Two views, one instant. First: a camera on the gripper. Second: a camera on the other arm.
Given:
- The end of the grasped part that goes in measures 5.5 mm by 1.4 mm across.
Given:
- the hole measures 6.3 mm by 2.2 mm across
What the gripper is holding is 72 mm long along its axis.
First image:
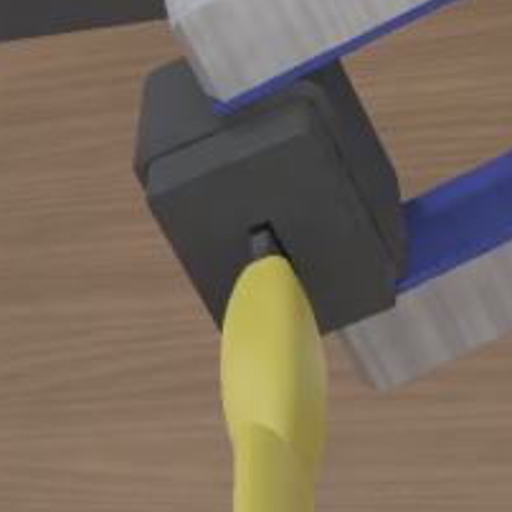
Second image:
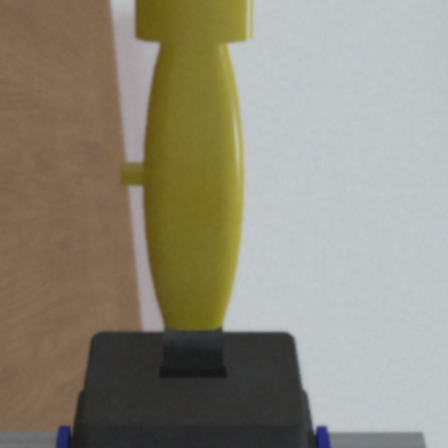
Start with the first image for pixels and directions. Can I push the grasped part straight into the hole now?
Yes. It's lined up and straight, so guide it straight in.

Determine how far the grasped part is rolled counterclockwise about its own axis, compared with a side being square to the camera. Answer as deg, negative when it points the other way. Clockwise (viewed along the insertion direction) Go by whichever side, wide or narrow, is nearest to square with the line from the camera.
25
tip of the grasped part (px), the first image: (273, 256)
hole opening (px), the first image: (273, 252)
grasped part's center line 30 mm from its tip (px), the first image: (274, 460)
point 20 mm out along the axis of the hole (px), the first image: (274, 379)
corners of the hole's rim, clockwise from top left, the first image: (247, 229), (269, 219), (299, 275), (277, 284)
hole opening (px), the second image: (193, 371)
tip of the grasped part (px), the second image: (193, 365)
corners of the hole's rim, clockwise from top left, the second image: (159, 365), (226, 365), (227, 378), (159, 378)
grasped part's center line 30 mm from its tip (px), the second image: (193, 56)
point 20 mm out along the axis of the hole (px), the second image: (193, 173)
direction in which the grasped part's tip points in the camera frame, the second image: [0.00, 0.94, 0.33]
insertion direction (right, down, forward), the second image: [0.00, 0.94, 0.33]
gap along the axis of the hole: 0.7 mm
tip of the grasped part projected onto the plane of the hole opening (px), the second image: (193, 371)
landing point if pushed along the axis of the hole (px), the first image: (273, 252)

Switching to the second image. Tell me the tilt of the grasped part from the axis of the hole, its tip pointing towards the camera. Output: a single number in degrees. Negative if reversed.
0
